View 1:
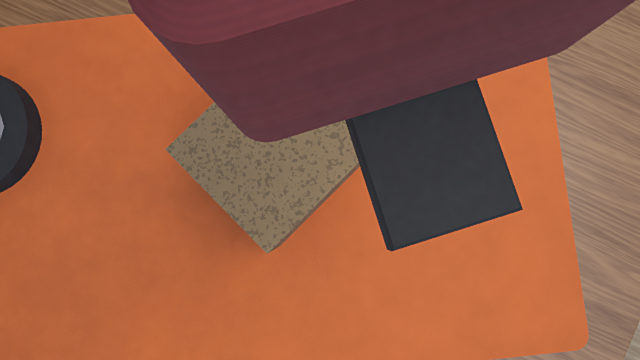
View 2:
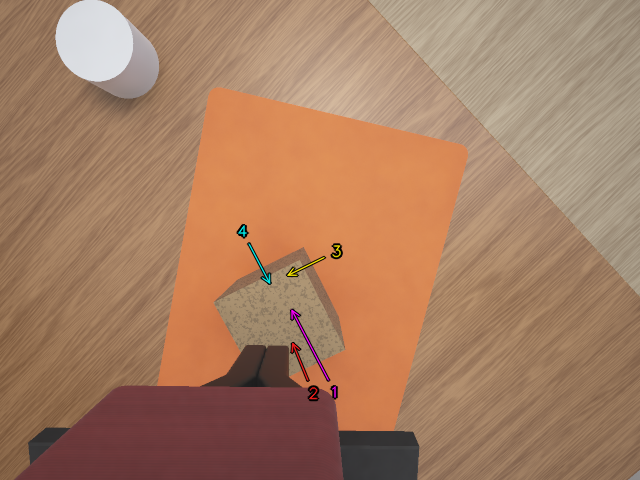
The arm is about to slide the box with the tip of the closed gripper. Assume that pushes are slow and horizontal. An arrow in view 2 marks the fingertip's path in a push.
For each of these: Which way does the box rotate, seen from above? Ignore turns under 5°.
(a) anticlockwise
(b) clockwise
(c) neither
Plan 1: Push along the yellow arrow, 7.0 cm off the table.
a
